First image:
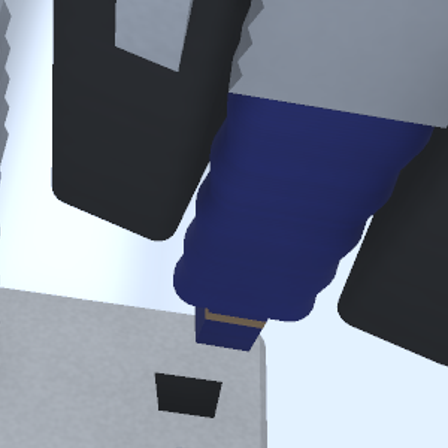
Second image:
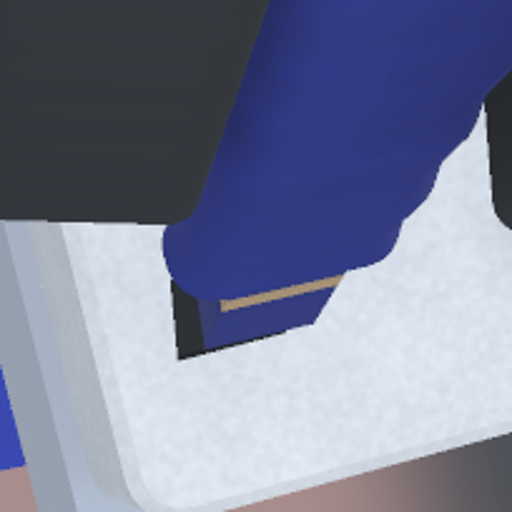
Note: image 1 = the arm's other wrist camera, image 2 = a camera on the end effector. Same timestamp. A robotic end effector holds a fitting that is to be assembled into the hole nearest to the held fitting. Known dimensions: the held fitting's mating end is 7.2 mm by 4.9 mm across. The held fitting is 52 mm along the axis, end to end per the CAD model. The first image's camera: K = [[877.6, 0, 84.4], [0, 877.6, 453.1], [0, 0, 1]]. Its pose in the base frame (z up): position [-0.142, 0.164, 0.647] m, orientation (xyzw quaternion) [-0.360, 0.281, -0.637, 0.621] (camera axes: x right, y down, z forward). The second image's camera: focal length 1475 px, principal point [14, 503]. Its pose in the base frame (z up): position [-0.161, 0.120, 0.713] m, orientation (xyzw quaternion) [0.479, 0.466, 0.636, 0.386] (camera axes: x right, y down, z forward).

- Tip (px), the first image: [224, 327]
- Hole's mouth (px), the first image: [187, 395]
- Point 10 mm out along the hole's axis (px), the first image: [204, 337]
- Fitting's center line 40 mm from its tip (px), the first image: [346, 74]
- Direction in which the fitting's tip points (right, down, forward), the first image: [-0.04, 0.26, 0.96]
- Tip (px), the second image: [247, 304]
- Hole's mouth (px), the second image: [222, 308]
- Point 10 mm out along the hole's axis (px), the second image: [264, 299]
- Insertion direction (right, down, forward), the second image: [-0.13, -0.08, 0.99]
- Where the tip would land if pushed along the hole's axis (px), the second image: [199, 313]
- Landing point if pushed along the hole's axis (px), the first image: [202, 397]

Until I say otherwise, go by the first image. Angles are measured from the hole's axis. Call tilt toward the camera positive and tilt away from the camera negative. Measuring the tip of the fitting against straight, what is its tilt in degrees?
-20°

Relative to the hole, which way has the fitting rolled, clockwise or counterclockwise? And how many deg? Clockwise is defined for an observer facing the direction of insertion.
Clockwise, 2°

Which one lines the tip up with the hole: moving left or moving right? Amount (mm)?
Left, 1.8 mm

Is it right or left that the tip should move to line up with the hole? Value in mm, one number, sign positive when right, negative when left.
-1.8
